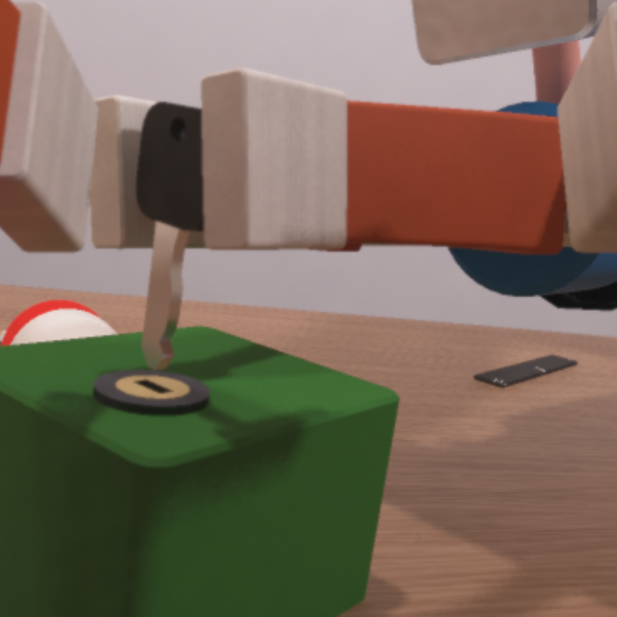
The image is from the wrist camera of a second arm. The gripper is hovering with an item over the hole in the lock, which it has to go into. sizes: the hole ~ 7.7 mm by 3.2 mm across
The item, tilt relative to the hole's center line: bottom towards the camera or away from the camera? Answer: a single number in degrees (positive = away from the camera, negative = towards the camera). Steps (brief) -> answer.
If it were straight, the item would be seen about 74° from end-on
It's seen about 71° from end-on
Its top leans 74 - 71 = 3° towards the camera, so its bottom points away from the camera
Answer: 3

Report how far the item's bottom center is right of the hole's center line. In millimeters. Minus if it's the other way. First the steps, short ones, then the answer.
Bottom at [156, 367], hole at [153, 386]
Gap along the axis ≈ 3.7 mm
Pushed straight in, it lands at [154, 387]
Its miss has a component of 1.7 px right
Scale that way ≈ 5.71 px/mm
Offset = 1.7 / 5.71 = 0.3 mm
Answer: 0.3
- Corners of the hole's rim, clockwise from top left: [132, 381], [146, 379], [174, 391], [160, 394]
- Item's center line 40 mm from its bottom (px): [185, 139]
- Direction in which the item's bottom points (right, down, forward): [-0.18, 0.95, 0.26]
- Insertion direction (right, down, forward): [-0.14, 0.96, 0.22]
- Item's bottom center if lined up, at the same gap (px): [155, 367]
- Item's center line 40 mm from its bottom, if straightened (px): [179, 137]
